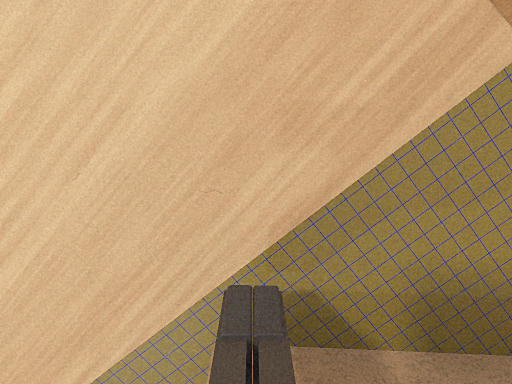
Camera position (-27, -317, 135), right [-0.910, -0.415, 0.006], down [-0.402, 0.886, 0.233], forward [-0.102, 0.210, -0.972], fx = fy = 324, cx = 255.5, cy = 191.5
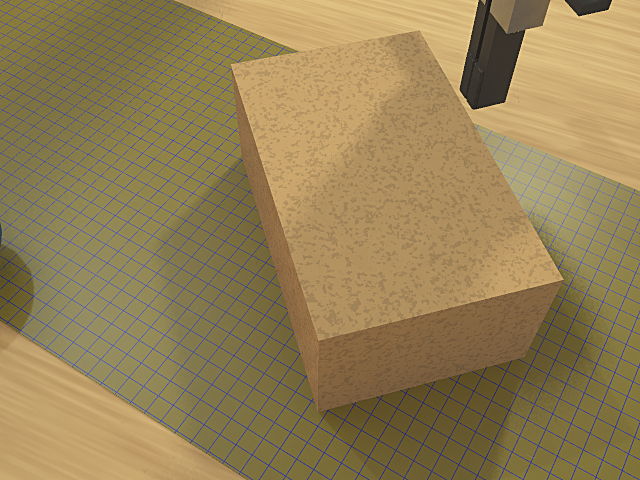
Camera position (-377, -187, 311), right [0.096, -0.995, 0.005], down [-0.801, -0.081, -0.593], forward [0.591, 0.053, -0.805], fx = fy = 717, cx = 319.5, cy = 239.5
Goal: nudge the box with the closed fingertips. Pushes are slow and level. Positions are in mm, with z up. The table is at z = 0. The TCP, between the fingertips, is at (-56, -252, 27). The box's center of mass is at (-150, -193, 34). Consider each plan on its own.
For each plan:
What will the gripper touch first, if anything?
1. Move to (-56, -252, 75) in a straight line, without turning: Nothing
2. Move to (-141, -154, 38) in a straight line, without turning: The box
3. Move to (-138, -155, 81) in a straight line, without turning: The box
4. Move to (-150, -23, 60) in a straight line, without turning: The box
